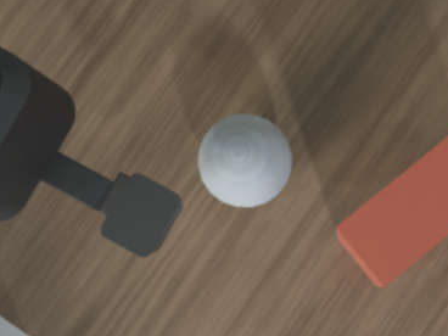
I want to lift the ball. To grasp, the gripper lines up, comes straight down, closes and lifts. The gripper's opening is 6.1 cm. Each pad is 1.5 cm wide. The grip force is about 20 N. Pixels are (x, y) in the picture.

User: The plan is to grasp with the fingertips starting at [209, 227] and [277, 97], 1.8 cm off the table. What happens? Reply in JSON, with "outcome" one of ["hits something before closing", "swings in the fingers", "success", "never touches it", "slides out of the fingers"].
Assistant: {"outcome": "success"}
